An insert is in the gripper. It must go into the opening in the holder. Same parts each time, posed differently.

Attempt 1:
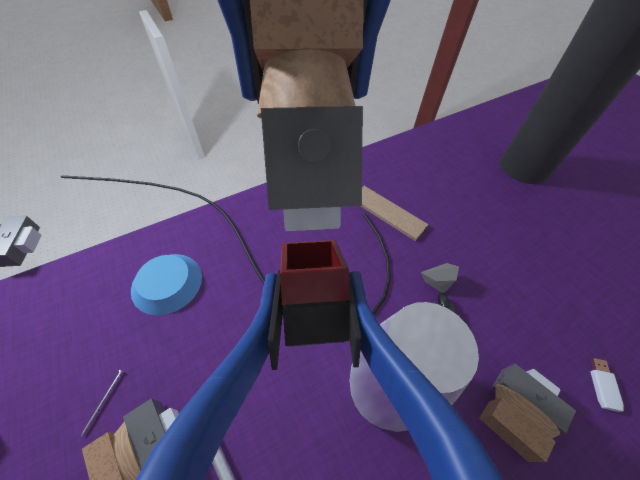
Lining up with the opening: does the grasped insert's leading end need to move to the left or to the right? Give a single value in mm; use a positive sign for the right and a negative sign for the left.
0.0
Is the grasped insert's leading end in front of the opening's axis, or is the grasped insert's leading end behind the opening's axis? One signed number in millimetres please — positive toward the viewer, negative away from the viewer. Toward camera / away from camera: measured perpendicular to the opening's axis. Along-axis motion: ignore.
0.0
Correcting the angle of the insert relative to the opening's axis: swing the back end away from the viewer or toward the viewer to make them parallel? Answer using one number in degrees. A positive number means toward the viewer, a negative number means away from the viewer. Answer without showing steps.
0
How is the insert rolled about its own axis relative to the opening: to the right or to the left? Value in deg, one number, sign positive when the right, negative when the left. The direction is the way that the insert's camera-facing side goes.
0
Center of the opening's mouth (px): (311,253)

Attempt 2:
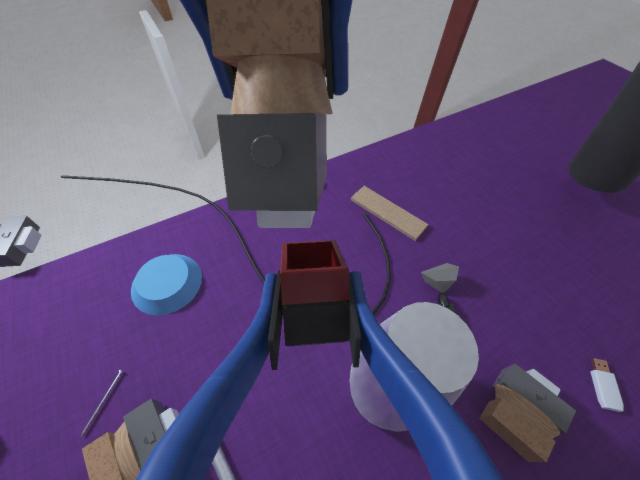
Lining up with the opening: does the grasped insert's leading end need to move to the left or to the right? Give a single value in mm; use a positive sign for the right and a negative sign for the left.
+6.6
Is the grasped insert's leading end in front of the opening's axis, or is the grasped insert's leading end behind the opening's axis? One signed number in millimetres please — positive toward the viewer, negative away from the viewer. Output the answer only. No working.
-3.7
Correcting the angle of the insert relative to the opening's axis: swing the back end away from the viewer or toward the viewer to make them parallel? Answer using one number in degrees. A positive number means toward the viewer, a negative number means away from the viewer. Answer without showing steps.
-4
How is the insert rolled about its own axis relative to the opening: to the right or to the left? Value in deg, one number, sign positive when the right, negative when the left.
-9
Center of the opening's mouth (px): (311,253)

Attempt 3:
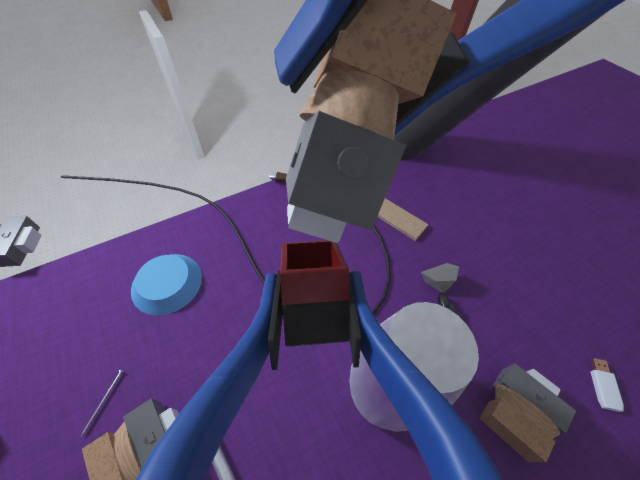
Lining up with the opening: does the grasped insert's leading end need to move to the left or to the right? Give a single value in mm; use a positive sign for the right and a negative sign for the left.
+0.2
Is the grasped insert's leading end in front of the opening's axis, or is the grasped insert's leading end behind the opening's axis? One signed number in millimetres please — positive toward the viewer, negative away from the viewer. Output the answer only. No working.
-2.1
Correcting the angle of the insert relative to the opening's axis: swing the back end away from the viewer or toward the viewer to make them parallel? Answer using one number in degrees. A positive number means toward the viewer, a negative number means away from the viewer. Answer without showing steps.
+1
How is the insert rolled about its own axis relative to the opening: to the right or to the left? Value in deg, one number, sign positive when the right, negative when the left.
+1
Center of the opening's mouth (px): (311,253)

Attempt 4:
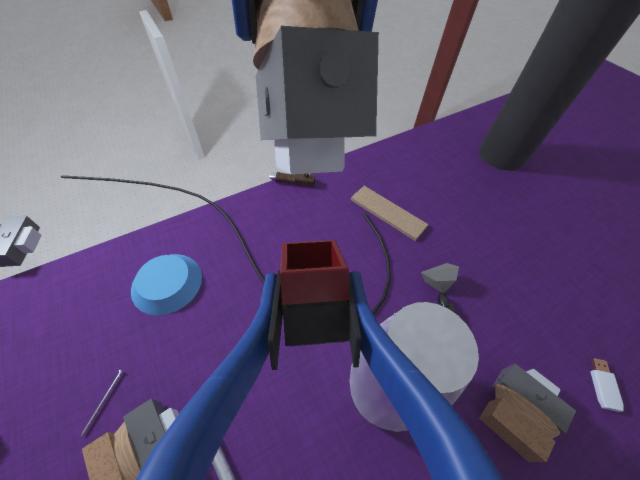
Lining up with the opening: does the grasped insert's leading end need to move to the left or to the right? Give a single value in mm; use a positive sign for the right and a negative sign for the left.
+0.3
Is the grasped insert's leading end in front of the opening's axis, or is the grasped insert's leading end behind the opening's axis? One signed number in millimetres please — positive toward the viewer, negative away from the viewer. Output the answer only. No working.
-3.9
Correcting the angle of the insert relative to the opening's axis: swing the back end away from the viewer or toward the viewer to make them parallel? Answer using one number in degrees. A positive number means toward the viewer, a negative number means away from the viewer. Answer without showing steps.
0
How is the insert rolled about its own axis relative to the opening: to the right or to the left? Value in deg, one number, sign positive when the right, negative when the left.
+11
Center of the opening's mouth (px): (311,253)

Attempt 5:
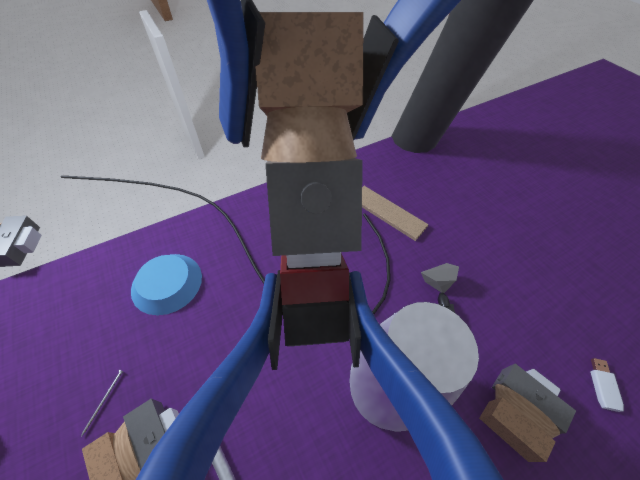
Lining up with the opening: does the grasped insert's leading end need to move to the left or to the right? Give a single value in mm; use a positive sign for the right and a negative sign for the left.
-0.1
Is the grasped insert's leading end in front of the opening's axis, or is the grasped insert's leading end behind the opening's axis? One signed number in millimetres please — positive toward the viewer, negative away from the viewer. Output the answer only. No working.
-0.1
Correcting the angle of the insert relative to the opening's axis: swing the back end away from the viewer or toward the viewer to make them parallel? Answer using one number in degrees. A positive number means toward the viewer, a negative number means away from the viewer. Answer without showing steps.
0
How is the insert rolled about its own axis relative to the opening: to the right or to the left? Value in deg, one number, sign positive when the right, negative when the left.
0
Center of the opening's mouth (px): (311,253)

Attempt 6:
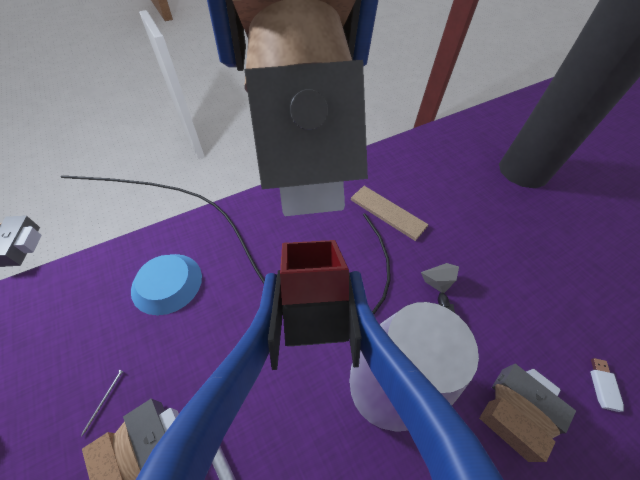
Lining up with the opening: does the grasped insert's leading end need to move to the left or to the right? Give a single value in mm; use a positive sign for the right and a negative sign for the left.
-0.5
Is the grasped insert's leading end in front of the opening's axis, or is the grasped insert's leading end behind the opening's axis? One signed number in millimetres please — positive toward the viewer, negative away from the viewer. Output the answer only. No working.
+8.0
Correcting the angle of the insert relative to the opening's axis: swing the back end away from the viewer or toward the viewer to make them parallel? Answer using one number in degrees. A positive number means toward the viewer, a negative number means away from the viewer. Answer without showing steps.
0
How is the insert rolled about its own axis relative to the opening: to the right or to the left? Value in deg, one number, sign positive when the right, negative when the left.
0
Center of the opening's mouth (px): (311,253)

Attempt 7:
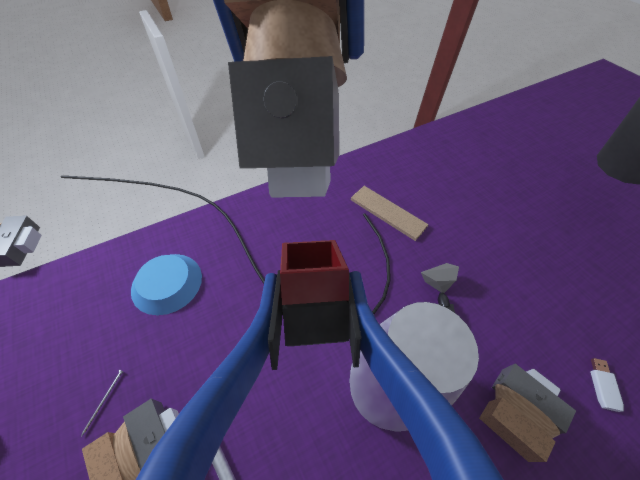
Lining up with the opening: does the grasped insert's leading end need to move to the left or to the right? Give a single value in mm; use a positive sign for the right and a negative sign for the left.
+1.9
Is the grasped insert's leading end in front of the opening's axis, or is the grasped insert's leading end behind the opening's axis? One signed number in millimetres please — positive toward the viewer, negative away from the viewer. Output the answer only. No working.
-1.0
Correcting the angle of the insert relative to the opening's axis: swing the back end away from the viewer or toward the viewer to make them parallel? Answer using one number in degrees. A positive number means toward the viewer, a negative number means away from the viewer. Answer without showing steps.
0
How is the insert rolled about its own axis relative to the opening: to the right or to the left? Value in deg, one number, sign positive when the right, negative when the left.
-10
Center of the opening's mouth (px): (311,253)

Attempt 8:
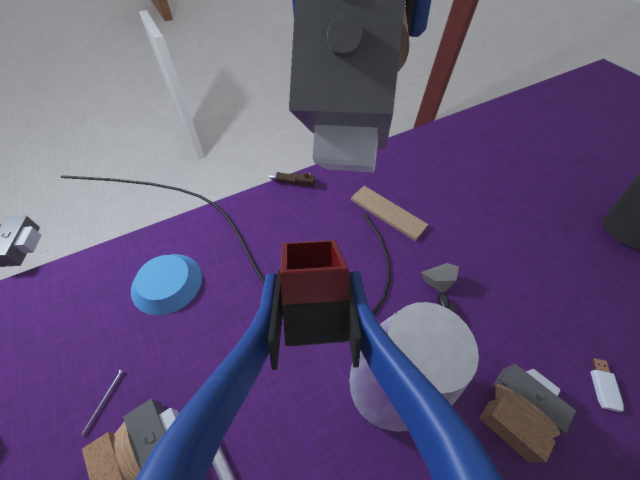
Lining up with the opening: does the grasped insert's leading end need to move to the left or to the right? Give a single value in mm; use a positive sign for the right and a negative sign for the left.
-12.0
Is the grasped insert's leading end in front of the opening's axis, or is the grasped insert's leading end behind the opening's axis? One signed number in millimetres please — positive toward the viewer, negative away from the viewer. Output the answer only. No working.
+4.0
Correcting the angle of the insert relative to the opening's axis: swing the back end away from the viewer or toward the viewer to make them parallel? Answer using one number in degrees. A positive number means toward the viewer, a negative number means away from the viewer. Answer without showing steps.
+9
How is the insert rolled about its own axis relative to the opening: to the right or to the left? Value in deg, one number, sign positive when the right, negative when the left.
-16
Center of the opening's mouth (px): (311,253)
